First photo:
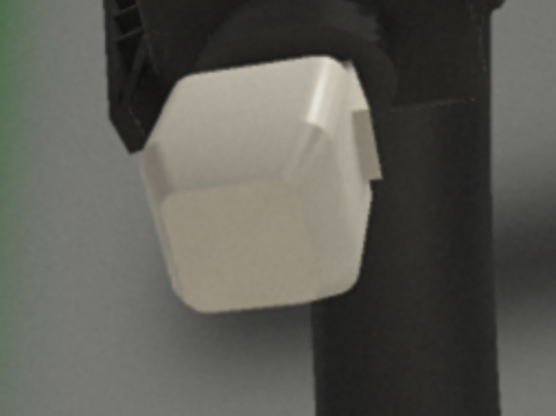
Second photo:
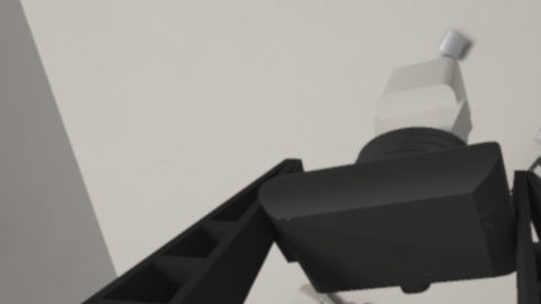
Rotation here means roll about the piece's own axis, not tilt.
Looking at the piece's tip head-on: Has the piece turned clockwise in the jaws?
yes
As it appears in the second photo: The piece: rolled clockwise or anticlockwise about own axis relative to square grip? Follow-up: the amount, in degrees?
anticlockwise, 13.9°
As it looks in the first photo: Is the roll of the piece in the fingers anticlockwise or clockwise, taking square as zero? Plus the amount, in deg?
clockwise, 13.9°
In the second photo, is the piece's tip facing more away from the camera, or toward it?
away
